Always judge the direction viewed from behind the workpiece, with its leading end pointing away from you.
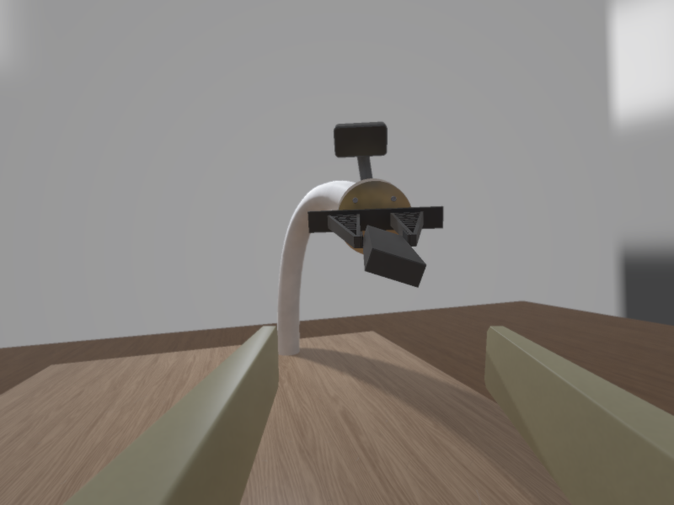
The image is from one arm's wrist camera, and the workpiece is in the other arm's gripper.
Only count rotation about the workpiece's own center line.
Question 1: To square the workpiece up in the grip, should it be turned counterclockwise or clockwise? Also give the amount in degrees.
20 deg clockwise
